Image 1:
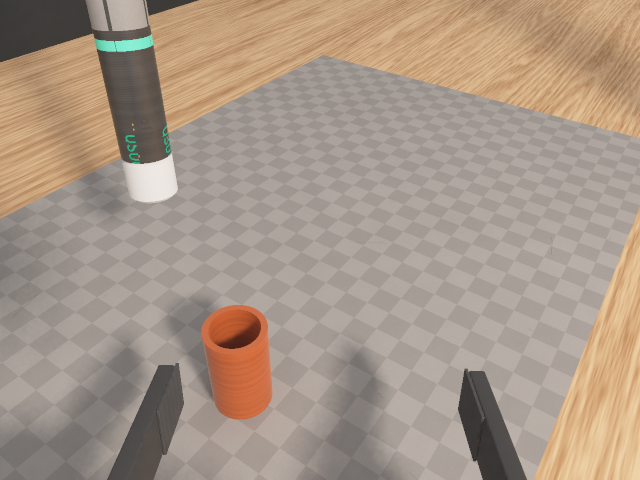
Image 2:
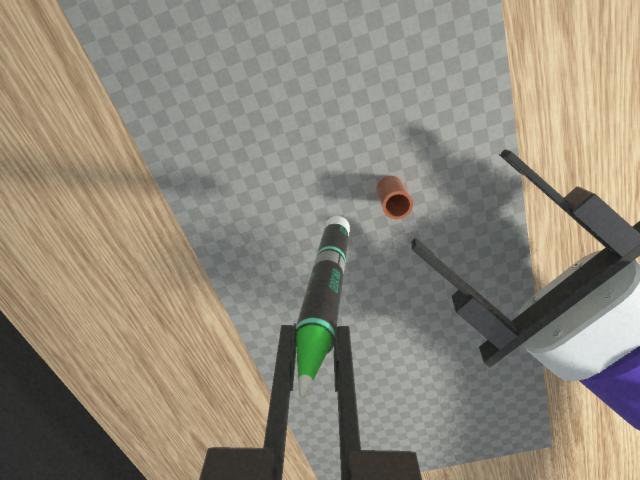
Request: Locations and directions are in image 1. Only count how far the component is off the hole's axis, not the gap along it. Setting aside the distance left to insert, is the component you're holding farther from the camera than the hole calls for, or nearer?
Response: Farther
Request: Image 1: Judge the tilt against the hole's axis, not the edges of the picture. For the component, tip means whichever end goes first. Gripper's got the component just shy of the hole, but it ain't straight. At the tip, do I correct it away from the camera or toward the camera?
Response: Away
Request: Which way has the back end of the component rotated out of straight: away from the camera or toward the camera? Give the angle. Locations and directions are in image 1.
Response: Away from the camera, 7.1°
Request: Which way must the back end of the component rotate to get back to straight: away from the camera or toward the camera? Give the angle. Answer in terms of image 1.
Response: Toward the camera, 7.1°
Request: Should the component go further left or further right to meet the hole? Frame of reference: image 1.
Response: right
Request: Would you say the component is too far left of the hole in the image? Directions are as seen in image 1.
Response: Yes
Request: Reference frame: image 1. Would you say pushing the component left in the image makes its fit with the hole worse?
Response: Yes
